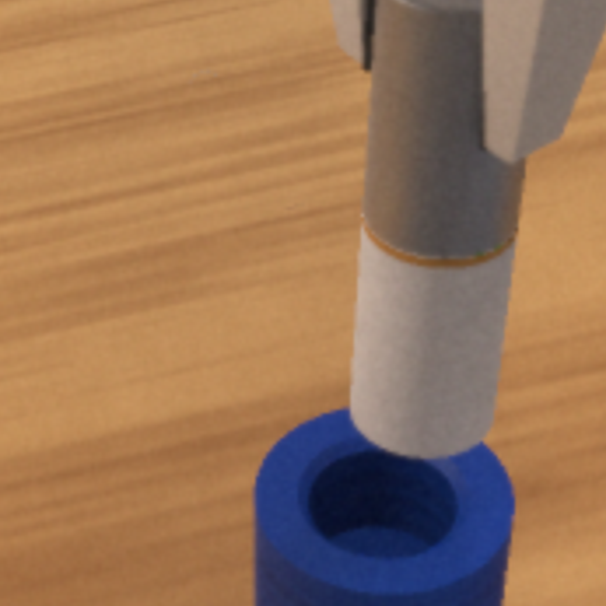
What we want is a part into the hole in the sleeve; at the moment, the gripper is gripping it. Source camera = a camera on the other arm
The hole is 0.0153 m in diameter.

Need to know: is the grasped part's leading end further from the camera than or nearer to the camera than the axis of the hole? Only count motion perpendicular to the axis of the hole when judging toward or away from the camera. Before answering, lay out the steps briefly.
Tip at (421, 412), hole at (383, 495)
Gap along the axis ≈ 9.2 mm
Pushed straight in, it lands at (416, 476)
Its miss has a component of 21.7 px further from the camera
Scale that way ≈ 7.03 px/mm
Offset = 21.7 / 7.03 = 3.1 mm
Final answer: further
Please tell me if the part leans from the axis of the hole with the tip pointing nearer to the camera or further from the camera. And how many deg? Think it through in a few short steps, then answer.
If it were straight, the part would be seen about 46° from end-on
It's seen about 48° from end-on
Its back end leans 48 - 46 = 2° further from the camera, so its tip points nearer to the camera
Final answer: nearer, 2°
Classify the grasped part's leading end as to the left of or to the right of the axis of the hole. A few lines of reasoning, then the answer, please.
Tip at (421, 412), hole at (383, 495)
Gap along the axis ≈ 9.2 mm
Pushed straight in, it lands at (416, 476)
Its miss has a component of 31.7 px to the right
Scale that way ≈ 9.81 px/mm
Offset = 31.7 / 9.81 = 3.2 mm
Final answer: right
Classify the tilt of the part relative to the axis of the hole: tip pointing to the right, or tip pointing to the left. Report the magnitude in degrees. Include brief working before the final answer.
Tip at (421, 412)
30 mm back along its center line: (445, 166)
If it were straight, that would be at (439, 175)
The difference has a component of 5.3 px to the right
At about 11.22 px/mm, that's 5.3 / 11.22 = 0.5 mm
Its back end leans asin(0.5 / 30) = 1° that way, so its tip points to the left
Final answer: left, 1°
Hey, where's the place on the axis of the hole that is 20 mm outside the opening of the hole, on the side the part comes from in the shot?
(391, 352)
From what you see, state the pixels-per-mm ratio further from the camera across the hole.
7.1
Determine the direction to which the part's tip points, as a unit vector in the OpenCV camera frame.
[0.04, 0.76, 0.65]
